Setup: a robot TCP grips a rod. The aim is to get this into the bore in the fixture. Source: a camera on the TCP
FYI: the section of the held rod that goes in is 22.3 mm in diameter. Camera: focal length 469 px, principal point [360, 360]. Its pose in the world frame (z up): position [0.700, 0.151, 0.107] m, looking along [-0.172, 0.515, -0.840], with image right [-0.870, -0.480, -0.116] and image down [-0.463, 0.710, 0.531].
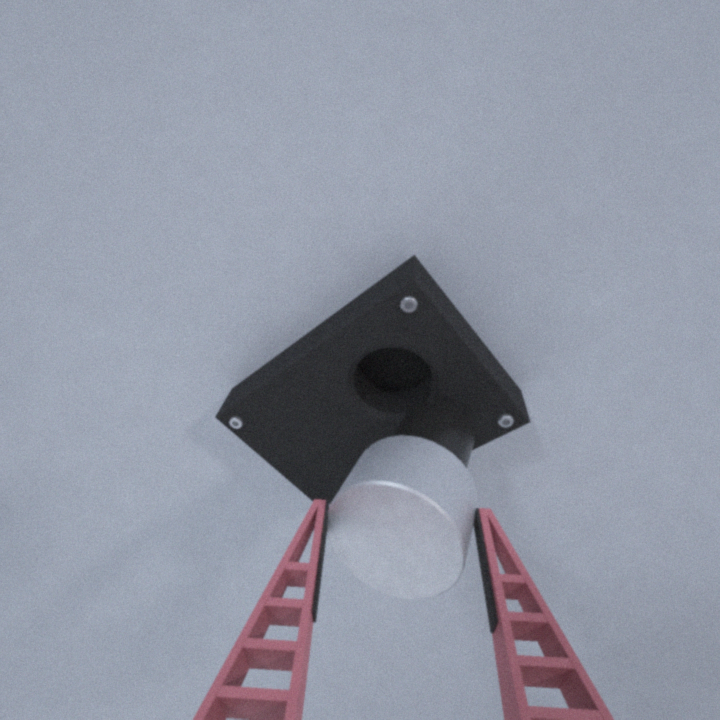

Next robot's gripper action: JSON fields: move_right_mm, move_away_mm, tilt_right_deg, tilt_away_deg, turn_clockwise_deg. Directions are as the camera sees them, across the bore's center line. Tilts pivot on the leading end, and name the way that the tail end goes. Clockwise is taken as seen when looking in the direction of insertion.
{"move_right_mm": -14.1, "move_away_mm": -13.7, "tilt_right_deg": 13, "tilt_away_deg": 10, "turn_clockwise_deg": 0}

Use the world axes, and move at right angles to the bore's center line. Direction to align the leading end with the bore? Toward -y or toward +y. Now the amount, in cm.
0.44 cm -y

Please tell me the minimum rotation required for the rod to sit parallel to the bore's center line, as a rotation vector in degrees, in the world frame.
[-1, -16, 0]

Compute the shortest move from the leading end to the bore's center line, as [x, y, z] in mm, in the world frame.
[19.2, -4.4, 0.0]

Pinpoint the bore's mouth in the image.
[392, 385]

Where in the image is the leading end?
[438, 431]

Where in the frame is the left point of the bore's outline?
[352, 383]

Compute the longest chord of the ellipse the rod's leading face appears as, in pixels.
61

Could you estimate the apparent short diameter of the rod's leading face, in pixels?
50

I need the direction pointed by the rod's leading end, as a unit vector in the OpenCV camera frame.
[0.35, -0.36, 0.86]

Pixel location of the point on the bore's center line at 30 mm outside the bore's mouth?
[385, 454]

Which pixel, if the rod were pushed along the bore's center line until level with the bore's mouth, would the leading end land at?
[437, 422]
